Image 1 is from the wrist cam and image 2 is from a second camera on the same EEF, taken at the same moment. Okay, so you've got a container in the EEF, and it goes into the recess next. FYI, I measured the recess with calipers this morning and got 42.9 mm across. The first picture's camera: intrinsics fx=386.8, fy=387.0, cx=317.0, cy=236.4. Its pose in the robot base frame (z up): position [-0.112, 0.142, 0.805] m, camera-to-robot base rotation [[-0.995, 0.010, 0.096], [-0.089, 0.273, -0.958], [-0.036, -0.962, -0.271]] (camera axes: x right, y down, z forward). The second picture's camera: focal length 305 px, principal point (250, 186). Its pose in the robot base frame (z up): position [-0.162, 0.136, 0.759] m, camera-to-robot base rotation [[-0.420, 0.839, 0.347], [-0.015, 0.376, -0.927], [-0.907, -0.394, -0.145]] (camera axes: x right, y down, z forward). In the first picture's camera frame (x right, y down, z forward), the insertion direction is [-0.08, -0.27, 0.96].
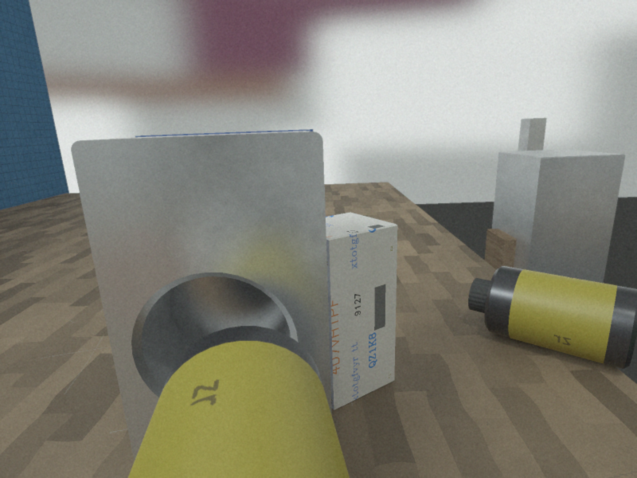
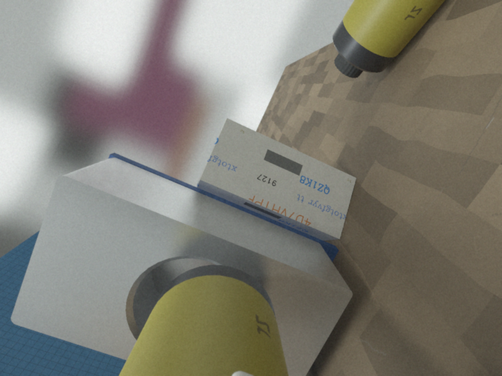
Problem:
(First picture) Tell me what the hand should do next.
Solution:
Swing the container's back end 4° left and 4° away from the camera, pivoting on its leading end. Shift the container 11 mm left and 5 mm towards the camera. Then push it straight in.
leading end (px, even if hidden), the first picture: (245, 393)
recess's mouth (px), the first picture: (216, 349)
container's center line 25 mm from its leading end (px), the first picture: (242, 466)
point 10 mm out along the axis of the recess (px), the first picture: (209, 369)
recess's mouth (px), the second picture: (188, 312)
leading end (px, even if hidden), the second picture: (215, 319)
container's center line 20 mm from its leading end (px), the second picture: (209, 360)
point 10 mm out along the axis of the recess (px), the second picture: (184, 330)
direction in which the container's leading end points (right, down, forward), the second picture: [-0.04, -0.14, 0.99]
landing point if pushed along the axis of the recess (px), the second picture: (216, 300)
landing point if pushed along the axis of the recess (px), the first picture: (249, 370)
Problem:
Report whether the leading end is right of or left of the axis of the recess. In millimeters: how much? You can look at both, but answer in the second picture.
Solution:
right, 10 mm
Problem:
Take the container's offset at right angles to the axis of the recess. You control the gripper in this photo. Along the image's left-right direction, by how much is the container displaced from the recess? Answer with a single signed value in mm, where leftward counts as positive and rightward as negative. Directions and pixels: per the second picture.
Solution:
-10 mm
